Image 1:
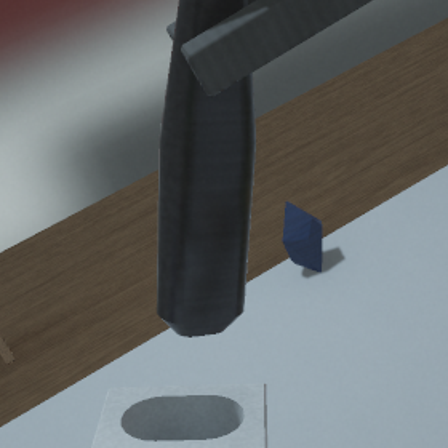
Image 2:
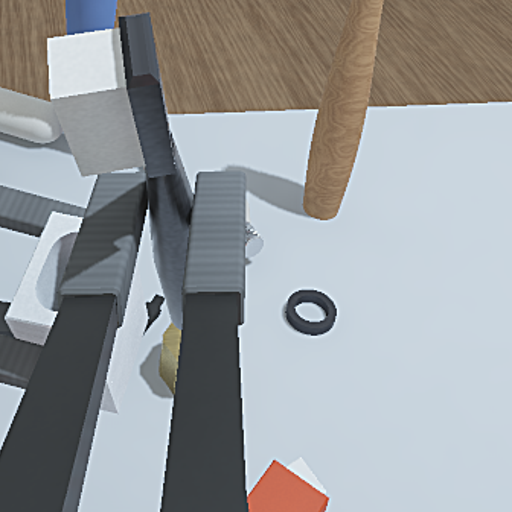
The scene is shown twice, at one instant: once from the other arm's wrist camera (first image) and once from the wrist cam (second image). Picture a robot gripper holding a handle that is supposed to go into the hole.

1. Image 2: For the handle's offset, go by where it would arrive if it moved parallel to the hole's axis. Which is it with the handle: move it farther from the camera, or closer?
Move it farther from the camera, 15 mm.
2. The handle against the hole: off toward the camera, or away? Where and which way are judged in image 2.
toward the camera
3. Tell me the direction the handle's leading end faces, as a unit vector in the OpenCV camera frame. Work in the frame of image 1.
[-0.10, 0.87, 0.48]
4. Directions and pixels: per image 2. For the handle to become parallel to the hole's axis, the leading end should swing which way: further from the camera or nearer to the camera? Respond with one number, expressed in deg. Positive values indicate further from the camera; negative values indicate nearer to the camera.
-5
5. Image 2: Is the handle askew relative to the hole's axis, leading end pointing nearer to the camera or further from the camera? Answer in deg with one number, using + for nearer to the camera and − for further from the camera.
-5
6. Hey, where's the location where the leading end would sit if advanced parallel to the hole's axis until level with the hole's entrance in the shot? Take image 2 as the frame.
[190, 300]
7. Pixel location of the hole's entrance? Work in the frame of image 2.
[70, 270]
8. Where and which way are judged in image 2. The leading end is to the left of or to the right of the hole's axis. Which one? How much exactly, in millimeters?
right, 24 mm
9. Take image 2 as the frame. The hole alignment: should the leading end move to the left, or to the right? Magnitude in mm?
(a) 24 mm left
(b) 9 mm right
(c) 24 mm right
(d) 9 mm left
a
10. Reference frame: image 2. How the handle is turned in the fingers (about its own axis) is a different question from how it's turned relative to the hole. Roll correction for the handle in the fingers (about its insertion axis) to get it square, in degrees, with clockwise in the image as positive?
11°
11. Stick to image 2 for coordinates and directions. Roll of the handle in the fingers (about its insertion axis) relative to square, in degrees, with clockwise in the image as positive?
-11°
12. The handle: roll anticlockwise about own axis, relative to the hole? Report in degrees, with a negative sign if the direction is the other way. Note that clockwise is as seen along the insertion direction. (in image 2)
24
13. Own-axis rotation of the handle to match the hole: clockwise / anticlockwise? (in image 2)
clockwise
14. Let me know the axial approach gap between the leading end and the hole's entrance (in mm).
1 mm
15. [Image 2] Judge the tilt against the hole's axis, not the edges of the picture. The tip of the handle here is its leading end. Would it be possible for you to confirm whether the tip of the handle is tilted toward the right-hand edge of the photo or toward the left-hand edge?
It is tilted toward the right-hand edge.
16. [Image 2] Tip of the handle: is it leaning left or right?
Right.
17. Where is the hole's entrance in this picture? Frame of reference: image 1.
[182, 417]
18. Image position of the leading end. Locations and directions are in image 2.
[190, 299]
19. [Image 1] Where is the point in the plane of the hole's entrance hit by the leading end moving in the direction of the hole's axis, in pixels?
[200, 331]
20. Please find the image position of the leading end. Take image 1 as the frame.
[200, 328]
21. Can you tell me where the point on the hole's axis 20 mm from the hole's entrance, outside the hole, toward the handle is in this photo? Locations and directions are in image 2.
[55, 228]
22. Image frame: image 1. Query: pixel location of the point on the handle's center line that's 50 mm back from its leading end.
[212, 56]
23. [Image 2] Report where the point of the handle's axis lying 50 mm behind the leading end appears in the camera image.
[171, 208]
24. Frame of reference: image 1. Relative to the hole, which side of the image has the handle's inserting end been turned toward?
Left
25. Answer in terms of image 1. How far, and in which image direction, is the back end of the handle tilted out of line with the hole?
6° to the right
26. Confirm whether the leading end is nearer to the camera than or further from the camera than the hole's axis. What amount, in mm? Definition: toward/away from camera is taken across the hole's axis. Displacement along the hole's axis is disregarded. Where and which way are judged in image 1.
further, 28 mm
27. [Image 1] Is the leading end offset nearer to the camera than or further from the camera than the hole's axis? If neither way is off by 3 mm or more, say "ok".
further
